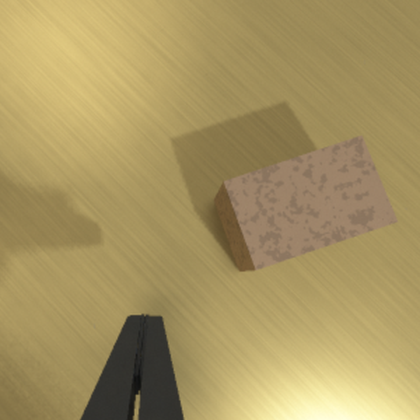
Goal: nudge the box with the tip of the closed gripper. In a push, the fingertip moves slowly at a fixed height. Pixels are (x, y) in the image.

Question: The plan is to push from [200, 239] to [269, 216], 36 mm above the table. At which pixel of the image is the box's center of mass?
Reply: [295, 209]

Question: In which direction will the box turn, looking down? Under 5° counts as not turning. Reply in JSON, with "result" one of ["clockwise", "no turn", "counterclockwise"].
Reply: {"result": "no turn"}
